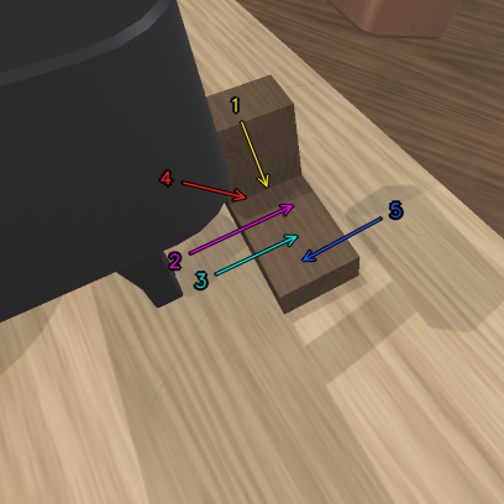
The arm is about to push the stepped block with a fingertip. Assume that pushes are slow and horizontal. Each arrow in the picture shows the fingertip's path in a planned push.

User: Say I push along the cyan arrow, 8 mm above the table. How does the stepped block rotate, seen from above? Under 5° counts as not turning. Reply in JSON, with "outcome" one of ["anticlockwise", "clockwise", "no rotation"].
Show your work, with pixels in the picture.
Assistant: The push goes from (216, 274) to (295, 236).
In the picture, it goes mostly right.
The center of mass is at (268, 188). Projected to the push's height, it's at (272, 205).
The push's line passes below the center of mass.
Pushing right, below the center of mass, turns it counterclockwise.
Answer: {"outcome": "anticlockwise"}
